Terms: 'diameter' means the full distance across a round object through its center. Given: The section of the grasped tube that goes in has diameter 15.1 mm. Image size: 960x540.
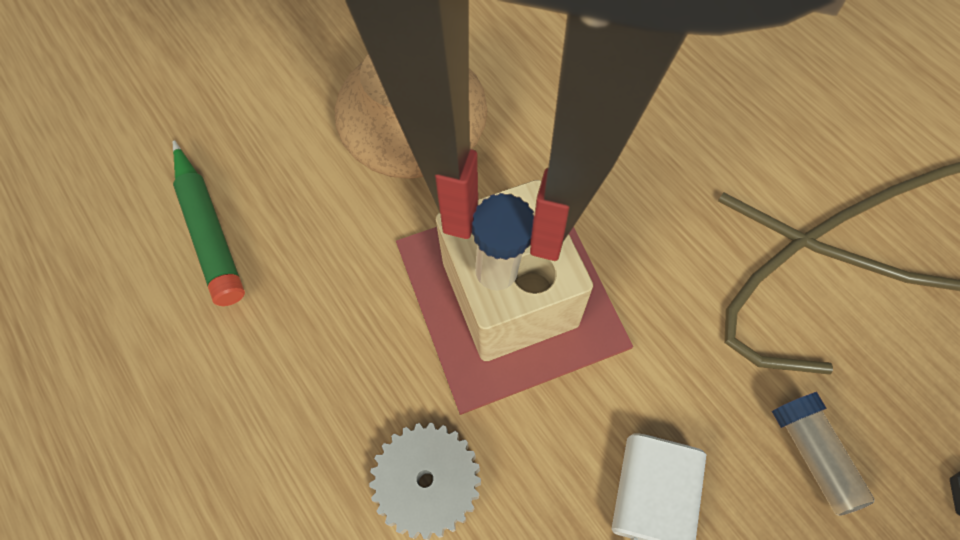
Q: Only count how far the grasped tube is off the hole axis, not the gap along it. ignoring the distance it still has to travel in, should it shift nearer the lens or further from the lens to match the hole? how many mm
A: further from the lens, 6.6 mm
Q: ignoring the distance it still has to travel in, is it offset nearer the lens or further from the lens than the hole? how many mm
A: nearer the lens, 6.6 mm
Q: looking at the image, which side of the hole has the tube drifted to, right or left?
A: left
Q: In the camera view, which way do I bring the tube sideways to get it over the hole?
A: To the right
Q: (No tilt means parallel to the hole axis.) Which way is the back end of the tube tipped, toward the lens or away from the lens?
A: Toward the lens
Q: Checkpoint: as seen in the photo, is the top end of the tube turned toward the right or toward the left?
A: right
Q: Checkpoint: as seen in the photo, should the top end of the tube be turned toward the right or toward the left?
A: left
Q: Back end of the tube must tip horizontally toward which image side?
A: Left
